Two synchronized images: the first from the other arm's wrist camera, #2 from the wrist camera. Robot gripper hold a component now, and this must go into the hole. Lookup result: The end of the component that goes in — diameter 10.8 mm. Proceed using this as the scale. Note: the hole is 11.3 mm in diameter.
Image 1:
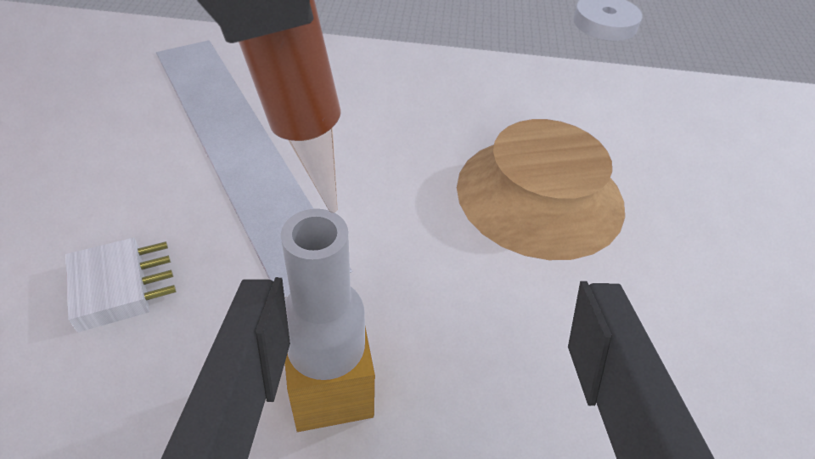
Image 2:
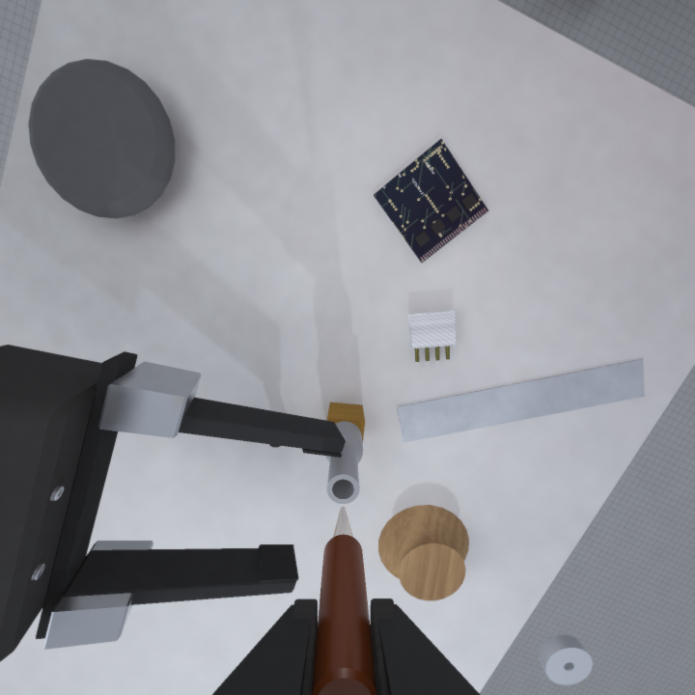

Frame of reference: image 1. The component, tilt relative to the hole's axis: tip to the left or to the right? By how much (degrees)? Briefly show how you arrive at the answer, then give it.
Tip at (333, 209)
30 mm back along its center line: (303, 111)
If it were straight, that would be at (326, 109)
The difference has a component of 23.4 px to the left
At about 4.95 px/mm, that's 23.4 / 4.95 = 4.7 mm
Its back end leans asin(4.7 / 30) = 9° that way, so its tip points to the right
Answer: Right, 9°
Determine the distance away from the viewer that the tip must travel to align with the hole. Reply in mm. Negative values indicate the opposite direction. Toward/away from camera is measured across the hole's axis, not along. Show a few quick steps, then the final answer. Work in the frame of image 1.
Image 1: tip at (333, 209), hole at (314, 233)
Image 2: tip at (342, 508), hole at (343, 489)
Let g be the gap along the axis, d the offset away from image 1's camera, and s the offset to the right in image 1
s ≈ 5.0 mm
In image 1 it looks 5.2 mm out along the axis: 0.66 g + 0.75 d - 0.02 s = 5.2
In image 2 it looks 0.1 mm across the axis (right is positive): 0.99 d - 0.13 s = 0.1
Solving: g = 7.2 mm, d = 0.8 mm
Answer: -0.8
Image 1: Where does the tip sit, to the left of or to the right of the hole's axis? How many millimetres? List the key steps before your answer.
Tip at (333, 209), hole at (314, 233)
Gap along the axis ≈ 7.3 mm
Pushed straight in, it lands at (334, 229)
Its miss has a component of 20.1 px to the right
Scale that way ≈ 4.01 px/mm
Offset = 20.1 / 4.01 = 5.0 mm
Answer: Right, 5.0 mm
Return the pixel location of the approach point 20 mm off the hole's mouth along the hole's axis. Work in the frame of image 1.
(308, 174)
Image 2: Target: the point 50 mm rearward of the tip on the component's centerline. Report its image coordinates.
(343, 607)
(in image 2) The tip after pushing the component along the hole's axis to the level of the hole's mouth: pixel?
(343, 498)
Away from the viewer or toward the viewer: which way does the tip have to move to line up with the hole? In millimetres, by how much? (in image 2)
Toward, 5.1 mm
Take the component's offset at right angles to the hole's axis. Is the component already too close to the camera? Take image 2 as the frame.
No
